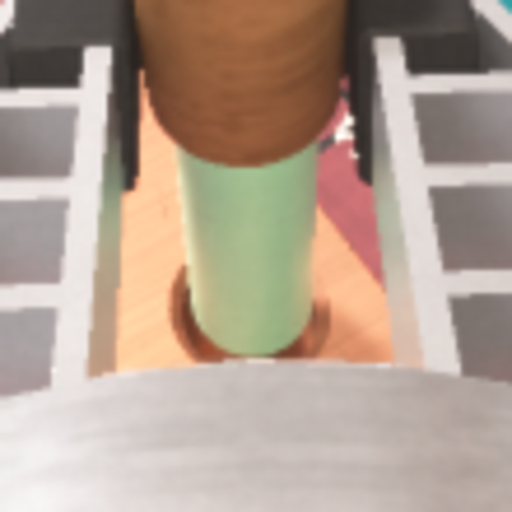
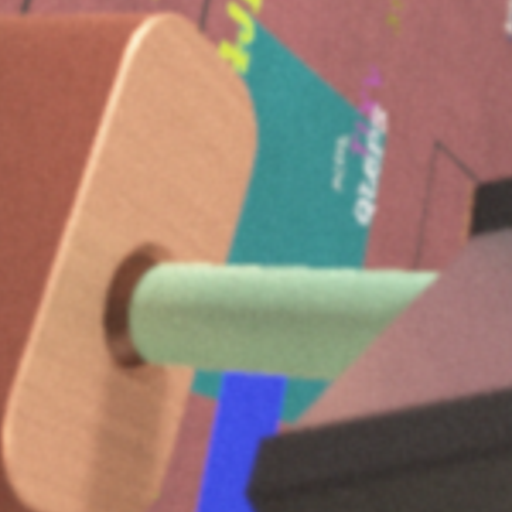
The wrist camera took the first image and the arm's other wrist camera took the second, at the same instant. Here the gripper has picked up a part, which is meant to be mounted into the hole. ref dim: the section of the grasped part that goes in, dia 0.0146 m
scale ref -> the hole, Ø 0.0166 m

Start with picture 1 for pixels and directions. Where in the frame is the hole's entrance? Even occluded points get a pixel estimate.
(250, 308)
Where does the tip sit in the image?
(252, 300)
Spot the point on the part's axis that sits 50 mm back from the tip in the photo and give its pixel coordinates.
(244, 106)
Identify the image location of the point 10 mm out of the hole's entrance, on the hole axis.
(257, 267)
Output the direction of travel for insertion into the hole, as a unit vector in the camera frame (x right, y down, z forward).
[-0.06, 0.67, 0.74]
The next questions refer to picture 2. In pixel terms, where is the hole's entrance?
(147, 311)
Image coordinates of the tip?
(160, 314)
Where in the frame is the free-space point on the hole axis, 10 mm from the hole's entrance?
(206, 315)
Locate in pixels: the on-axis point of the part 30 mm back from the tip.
(330, 324)
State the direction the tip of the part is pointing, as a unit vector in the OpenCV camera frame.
[-0.89, -0.01, 0.47]
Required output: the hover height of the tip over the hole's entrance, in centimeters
0.3 cm
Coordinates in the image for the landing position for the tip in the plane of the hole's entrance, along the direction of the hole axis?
(145, 313)
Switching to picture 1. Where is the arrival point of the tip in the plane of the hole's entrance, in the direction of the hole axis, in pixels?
(250, 311)
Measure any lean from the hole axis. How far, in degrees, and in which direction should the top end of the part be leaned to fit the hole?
5° to the right
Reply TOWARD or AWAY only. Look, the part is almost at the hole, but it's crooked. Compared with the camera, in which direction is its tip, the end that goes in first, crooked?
AWAY
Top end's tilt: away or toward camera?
toward
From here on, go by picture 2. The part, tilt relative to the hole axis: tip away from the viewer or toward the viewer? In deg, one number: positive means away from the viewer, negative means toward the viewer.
+9
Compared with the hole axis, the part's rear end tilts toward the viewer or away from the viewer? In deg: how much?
Toward, 9 degrees
